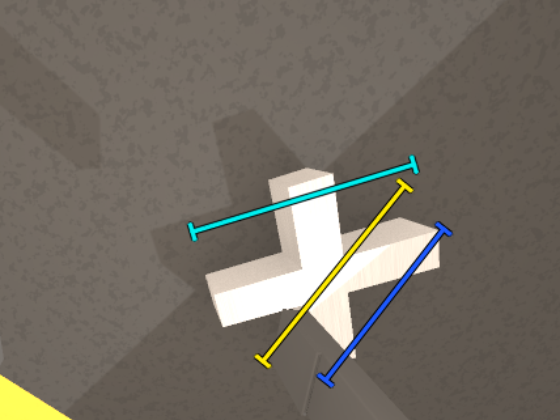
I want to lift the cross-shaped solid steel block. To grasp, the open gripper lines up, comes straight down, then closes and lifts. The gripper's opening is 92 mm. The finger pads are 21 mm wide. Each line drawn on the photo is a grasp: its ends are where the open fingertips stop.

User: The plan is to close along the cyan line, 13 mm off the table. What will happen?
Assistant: It's held firmly, and lifts cleanly.
